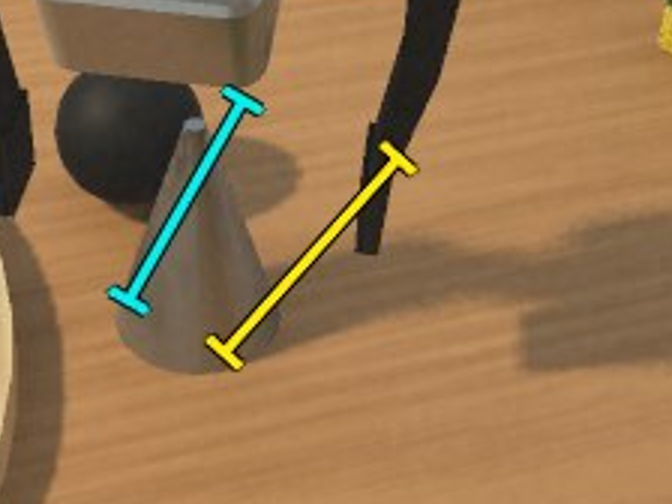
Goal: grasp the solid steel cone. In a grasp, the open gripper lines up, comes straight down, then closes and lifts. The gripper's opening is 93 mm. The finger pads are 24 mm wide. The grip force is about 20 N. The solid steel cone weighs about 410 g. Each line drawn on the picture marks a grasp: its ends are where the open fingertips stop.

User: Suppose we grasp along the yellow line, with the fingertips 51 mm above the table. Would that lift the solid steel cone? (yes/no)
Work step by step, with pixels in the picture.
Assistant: Open fingertips: [224, 352] and [398, 158]
Way in: clear.
Between the pads: nothing. They close 22 mm to the side of it.
Answer: no
